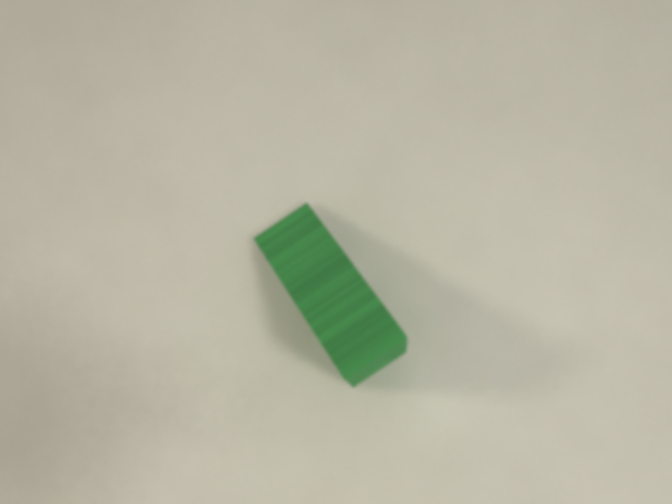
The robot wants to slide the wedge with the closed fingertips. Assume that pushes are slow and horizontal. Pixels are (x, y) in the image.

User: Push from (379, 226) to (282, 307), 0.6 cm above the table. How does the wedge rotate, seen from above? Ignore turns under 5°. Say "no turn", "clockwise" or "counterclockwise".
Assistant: counterclockwise
